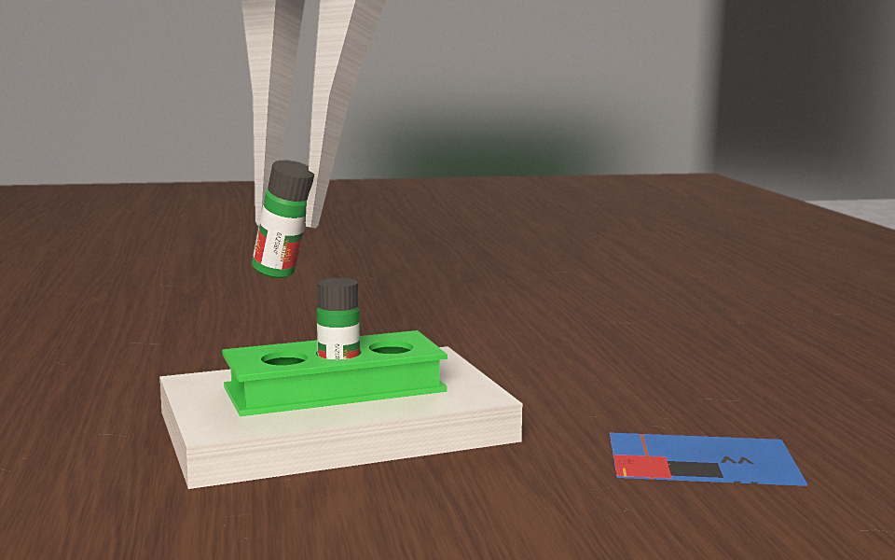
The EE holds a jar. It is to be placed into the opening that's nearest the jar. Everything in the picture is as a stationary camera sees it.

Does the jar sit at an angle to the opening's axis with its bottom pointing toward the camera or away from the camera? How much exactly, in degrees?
15° away
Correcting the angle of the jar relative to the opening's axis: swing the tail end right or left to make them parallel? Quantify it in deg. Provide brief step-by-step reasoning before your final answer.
Bottom at [272, 269]
50 mm back along its center line: [292, 176]
If it were straight, that would be at [269, 167]
The difference has a component of 22.0 px right
At about 2.14 px/mm, that's 22.0 / 2.14 = 10.3 mm
Its tail end leans asin(10.3 / 50) = 12° that way, so its bottom points left
Final answer: 12° left
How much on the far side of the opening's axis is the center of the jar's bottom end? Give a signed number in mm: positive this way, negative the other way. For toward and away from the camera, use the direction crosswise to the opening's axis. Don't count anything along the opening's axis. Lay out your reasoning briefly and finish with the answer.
Bottom at [272, 269], opening at [284, 358]
Gap along the axis ≈ 44.8 mm
Pushed straight in, it lands at [275, 357]
Its miss has a component of 0.9 px away from the camera
Scale that way ≈ 0.6 px/mm
Offset = 0.9 / 0.6 = 1.5 mm
Final answer: 1.5
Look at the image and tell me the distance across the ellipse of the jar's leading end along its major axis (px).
35
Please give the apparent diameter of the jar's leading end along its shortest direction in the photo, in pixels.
16
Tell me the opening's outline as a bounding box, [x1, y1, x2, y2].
[261, 351, 307, 365]
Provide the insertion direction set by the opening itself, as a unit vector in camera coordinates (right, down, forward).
[-0.01, 0.97, 0.23]
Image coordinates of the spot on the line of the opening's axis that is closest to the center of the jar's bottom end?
[282, 270]
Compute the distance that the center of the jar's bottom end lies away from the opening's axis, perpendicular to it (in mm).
4.7
